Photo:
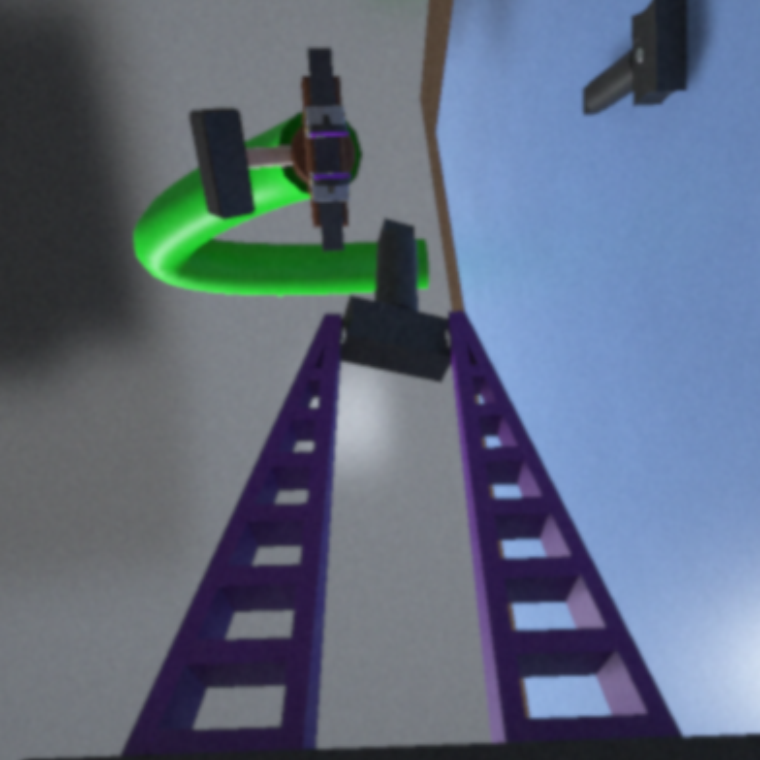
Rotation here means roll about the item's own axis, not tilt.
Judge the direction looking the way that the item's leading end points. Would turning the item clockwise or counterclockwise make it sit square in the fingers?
counterclockwise
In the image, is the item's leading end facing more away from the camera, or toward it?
away
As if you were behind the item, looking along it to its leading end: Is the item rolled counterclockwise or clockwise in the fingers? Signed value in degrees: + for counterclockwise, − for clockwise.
-18
